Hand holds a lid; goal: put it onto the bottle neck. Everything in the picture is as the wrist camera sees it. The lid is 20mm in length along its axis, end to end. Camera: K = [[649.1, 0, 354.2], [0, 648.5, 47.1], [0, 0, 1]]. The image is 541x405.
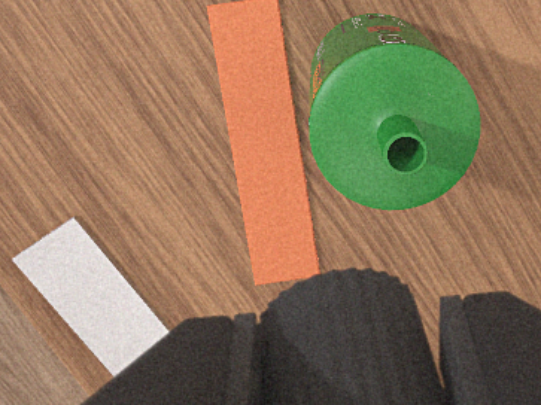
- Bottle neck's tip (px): x=405, y=154
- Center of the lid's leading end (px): x=337, y=320
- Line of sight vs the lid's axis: 57.0°
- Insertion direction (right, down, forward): [-0.06, -0.18, 0.98]
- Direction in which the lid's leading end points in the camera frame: [-0.20, -0.54, 0.81]
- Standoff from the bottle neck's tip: 91.9 mm
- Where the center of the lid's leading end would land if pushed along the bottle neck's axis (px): x=324, y=102
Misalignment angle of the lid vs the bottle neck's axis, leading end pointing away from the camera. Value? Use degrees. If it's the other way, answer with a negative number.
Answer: -24.4
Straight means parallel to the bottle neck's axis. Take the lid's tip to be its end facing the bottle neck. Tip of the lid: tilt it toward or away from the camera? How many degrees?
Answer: Away, 24.4°
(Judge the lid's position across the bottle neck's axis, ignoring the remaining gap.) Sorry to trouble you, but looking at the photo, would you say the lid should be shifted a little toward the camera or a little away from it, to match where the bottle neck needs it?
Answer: away
